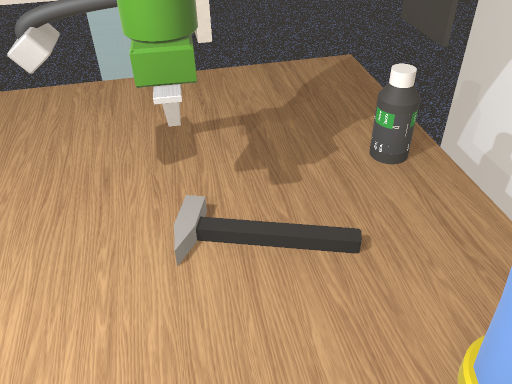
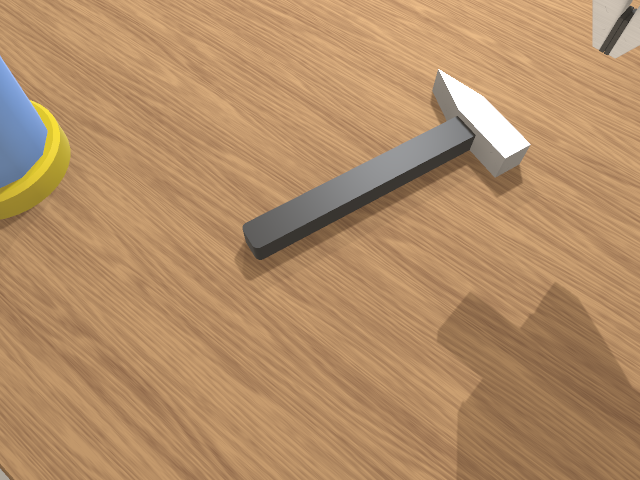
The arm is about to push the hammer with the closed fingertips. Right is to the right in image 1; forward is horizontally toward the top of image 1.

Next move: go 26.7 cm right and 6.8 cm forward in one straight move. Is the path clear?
Yes.
